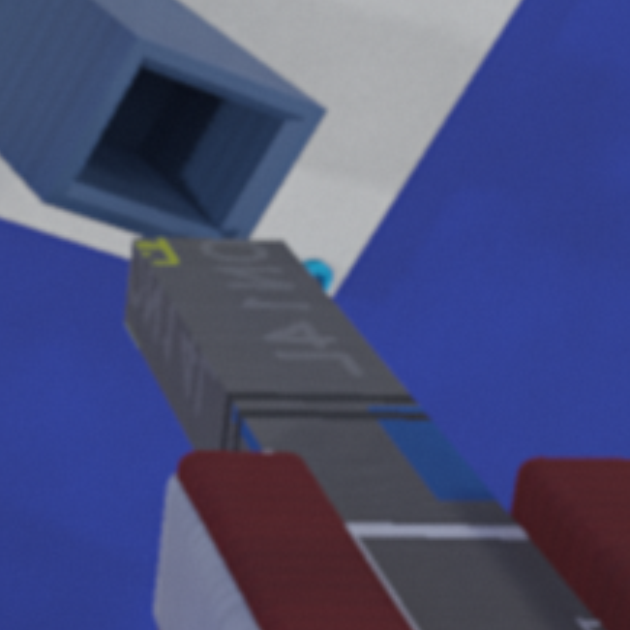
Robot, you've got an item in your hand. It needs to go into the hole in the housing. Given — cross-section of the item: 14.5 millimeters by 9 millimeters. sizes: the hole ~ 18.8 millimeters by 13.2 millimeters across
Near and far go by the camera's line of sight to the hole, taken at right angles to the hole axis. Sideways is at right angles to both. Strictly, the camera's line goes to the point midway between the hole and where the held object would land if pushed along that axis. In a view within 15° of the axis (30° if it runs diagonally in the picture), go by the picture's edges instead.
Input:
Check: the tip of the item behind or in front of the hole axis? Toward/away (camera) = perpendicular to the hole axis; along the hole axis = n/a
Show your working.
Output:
Tip at (201,278), hole at (187,156)
Gap along the axis ≈ 5.9 mm
Pushed straight in, it lands at (170,247)
Its miss has a component of 52.9 px away from the viewer
Scale that way ≈ 7.7 px/mm
Offset = 52.9 / 7.7 = 6.9 mm
Answer: behind

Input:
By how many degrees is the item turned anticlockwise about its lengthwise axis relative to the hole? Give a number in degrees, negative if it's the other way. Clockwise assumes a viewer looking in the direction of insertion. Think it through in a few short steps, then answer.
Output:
Across its tip, its midline runs from (132,277) to (270,279)
Matched to the hole, that would run from (140,251) to (261,304)
So it's rolled about 24° anticlockwise
Answer: 24

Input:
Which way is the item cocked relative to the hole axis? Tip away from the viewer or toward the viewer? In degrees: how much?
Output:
15 deg away

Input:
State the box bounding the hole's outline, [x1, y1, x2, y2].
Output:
[79, 70, 293, 237]

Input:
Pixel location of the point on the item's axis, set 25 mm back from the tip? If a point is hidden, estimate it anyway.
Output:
(291,412)
